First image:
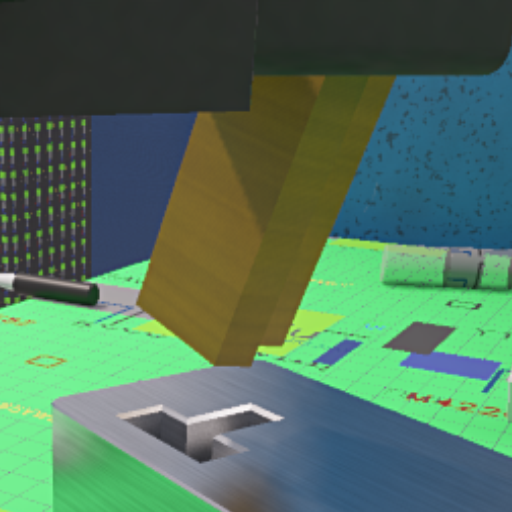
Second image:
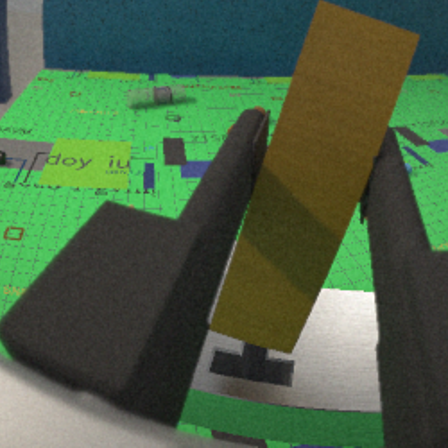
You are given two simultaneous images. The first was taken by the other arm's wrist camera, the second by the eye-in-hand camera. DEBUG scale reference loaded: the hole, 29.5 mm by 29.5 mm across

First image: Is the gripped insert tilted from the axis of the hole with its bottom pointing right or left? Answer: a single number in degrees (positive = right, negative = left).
-17
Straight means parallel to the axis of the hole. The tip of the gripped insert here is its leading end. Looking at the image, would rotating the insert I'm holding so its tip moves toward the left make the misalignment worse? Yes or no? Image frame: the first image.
Yes
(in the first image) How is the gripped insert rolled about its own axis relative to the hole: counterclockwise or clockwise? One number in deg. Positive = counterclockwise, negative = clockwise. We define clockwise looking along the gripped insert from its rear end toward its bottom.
+1
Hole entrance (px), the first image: x=213, y=423
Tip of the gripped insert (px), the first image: x=223, y=336
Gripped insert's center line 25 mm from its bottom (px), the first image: x=267, y=223
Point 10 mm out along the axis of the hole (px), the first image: x=216, y=381
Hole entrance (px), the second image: x=254, y=349
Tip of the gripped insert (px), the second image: x=255, y=318
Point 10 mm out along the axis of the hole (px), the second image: x=254, y=336
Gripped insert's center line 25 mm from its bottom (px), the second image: x=273, y=269
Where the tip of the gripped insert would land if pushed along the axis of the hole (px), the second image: x=254, y=346
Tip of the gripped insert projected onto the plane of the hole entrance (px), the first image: x=217, y=422
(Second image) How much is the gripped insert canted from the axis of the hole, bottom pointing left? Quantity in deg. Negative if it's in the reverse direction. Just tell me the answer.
+14
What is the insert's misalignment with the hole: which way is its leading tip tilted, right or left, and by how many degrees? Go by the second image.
Left, 14 degrees
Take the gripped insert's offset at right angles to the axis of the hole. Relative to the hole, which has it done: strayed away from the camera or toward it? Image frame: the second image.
away
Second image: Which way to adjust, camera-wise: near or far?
Near.
